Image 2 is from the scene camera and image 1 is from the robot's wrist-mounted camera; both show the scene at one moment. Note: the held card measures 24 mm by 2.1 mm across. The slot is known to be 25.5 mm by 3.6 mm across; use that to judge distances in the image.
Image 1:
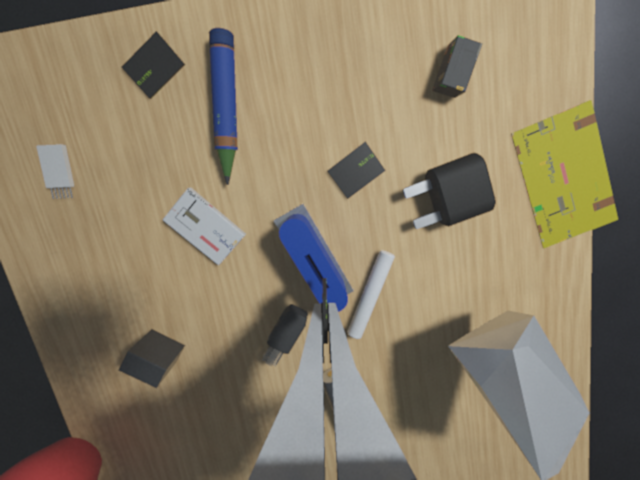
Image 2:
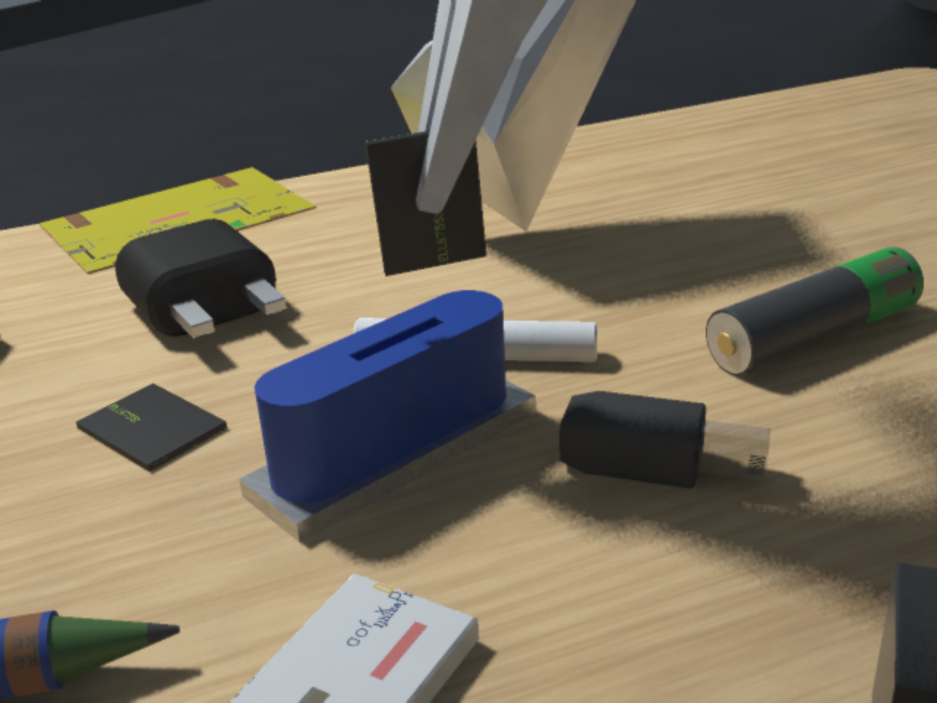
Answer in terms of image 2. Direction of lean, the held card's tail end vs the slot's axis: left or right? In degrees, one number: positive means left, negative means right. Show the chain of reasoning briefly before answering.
Leading end at x=435, y=265
30 mm back along its center line: x=421, y=142
If it were straight, that would be at x=427, y=140
The difference has a component of 6.3 px left
At about 4.61 px/mm, that's 6.3 / 4.61 = 1.4 mm
Its tail end leans asin(1.4 / 30) = 3° that way, so its leading end points right
So: 3

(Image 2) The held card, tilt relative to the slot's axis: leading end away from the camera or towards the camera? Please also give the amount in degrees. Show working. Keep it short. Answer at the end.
If it were straight, the held card would be seen about 65° from end-on
It's seen about 63° from end-on
Its tail end leans 65 - 63 = 2° towards the camera, so its leading end points away from the camera
So: Away, 2°

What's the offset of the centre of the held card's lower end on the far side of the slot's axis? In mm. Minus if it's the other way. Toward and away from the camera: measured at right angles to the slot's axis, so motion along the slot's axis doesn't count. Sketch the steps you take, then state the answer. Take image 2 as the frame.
Image 2: leading end at x=435, y=265, slot at x=398, y=338
Image 1: leading end at x=325, y=297, slot at x=316, y=272
Let g be the gap along the axis, d the offset away from image 2's camera, and s the offset to the right in image 2
s ≈ 10.0 mm
In image 2 it looks 16.0 mm out along the axis: 0.88 g + 0.48 d - 0.01 s = 16.0
In image 1 it looks 4.9 mm across the axis (right is positive): 0.99 d - 0.13 s = 4.9
Solving: g = 14.9 mm, d = 6.3 mm
So: 6.3

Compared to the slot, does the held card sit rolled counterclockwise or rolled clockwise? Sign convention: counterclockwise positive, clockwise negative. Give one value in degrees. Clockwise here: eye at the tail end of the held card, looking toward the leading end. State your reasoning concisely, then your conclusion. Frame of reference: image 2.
Across its leading end, its midline runs from x=384, y=275 to x=485, y=255
Matched to the slot, that would run from x=395, y=284 to x=474, y=246
So it's rolled about 28° clockwise
So: -28

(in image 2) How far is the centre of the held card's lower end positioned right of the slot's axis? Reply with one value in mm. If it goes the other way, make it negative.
10.0

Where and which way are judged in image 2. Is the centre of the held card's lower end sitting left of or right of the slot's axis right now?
Right
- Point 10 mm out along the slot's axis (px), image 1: x=316, y=277
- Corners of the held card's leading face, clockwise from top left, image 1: x=322, y=278, x=326, y=277, x=327, y=317, x=324, y=317
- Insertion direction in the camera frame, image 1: [-0.01, -0.21, 0.98]
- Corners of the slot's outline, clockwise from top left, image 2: x=349, y=355, x=435, y=316, x=444, y=321, x=358, y=360
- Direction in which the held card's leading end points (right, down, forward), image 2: [0.09, 0.85, 0.52]
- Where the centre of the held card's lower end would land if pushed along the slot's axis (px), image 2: x=439, y=322
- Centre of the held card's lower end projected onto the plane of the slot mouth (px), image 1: x=324, y=288

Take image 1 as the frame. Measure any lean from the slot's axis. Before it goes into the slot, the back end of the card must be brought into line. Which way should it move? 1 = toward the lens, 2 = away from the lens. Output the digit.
2

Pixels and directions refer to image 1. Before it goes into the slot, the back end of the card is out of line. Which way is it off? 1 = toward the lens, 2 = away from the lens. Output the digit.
1

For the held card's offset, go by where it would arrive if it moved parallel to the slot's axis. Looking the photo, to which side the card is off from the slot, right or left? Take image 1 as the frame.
Right

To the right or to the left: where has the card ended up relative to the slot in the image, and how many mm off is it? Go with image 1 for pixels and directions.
To the right, 4.5 mm
